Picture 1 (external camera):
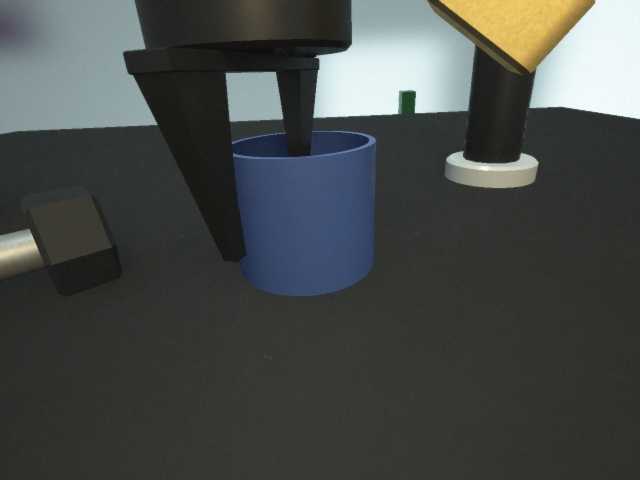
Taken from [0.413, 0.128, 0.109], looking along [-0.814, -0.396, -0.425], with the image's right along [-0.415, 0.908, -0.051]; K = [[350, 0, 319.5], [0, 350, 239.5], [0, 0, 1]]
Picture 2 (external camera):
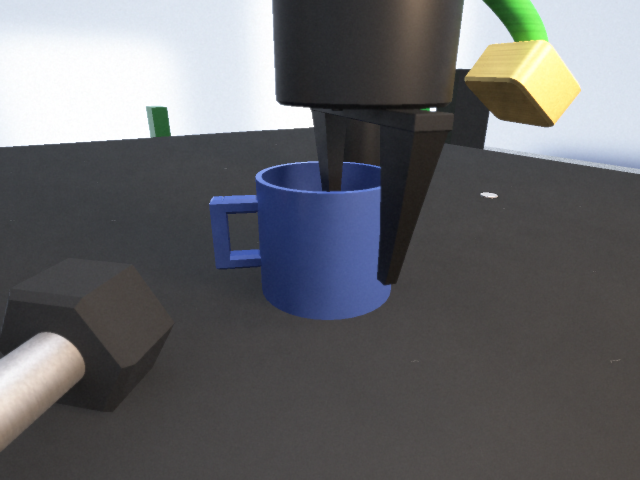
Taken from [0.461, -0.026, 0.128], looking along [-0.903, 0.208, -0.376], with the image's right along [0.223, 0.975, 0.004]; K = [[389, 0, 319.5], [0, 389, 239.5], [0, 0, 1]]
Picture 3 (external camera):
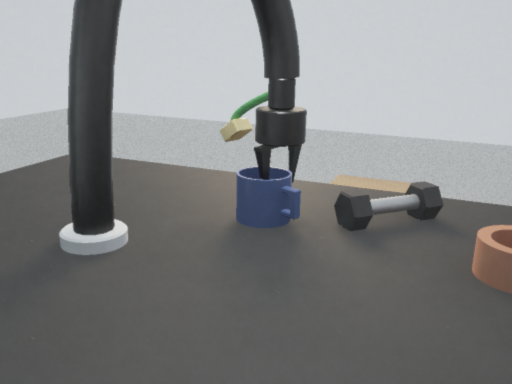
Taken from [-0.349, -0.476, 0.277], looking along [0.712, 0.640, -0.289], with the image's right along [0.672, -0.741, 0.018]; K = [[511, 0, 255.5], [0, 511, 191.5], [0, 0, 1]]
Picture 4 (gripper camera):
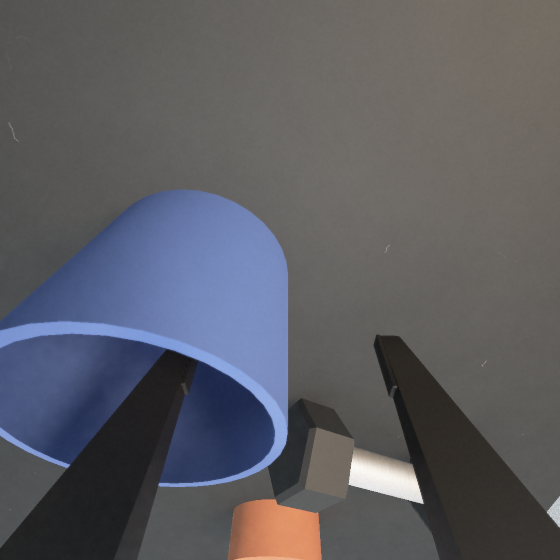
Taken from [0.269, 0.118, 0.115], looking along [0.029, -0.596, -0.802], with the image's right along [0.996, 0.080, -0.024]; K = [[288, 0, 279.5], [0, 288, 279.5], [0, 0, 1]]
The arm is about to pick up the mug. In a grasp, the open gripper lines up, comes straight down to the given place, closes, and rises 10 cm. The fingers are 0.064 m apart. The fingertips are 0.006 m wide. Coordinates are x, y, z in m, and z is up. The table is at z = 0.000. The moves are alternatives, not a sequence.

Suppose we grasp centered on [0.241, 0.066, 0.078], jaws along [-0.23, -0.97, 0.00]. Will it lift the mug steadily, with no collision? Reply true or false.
false

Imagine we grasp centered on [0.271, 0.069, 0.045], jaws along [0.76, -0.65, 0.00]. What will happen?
The fingers miss it, and close on air.

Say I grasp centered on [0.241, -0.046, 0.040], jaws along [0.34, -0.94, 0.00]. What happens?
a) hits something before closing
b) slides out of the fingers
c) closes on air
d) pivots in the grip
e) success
a

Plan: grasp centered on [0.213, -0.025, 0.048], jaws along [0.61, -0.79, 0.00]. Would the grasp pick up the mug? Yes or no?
No

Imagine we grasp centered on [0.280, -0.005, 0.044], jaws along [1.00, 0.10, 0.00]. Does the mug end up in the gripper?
No
